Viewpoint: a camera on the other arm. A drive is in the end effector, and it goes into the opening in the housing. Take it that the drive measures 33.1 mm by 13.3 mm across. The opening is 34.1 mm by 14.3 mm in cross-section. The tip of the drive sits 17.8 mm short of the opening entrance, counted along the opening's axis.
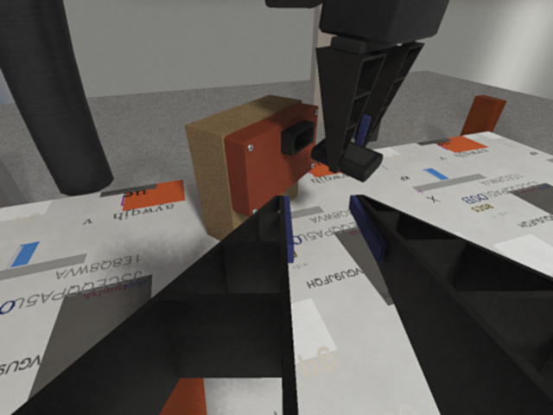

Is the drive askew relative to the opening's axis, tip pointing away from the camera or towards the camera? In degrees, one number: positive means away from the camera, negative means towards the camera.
2
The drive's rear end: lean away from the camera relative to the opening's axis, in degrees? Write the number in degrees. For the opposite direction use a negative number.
-2
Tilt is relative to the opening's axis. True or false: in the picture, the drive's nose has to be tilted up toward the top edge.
False
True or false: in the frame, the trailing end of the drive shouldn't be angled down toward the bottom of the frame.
True
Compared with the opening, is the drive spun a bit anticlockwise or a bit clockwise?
anticlockwise
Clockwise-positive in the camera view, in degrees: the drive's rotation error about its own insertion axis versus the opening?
-10°
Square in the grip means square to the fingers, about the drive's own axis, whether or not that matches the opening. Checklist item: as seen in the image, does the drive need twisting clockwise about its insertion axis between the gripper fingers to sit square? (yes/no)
Yes
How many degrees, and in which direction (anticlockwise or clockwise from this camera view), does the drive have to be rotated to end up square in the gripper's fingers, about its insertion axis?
10°, clockwise
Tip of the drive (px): (320, 145)
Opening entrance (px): (304, 138)
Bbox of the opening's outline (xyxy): [294, 127, 313, 150]
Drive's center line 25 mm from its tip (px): (345, 156)
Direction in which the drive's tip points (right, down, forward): [-0.76, -0.46, 0.46]
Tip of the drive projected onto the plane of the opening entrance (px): (303, 141)
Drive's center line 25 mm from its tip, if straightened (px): (347, 152)
